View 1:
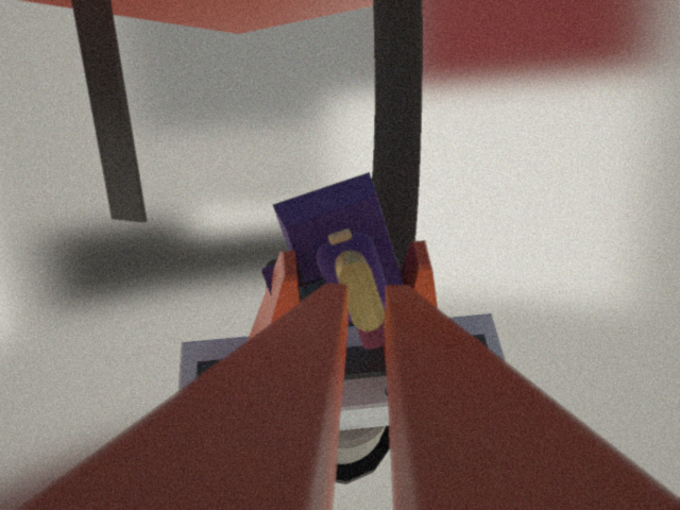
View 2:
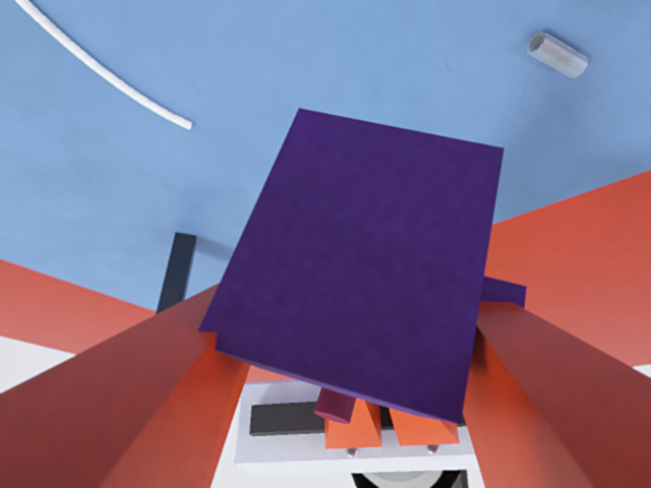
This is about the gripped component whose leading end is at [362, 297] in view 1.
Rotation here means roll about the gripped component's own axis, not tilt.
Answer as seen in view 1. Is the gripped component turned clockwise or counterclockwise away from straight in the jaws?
Counterclockwise
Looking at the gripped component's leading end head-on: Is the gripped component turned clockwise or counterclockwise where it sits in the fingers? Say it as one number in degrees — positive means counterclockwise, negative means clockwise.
15
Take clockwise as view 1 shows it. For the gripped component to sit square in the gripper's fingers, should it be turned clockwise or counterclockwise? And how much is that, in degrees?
Clockwise, 15°
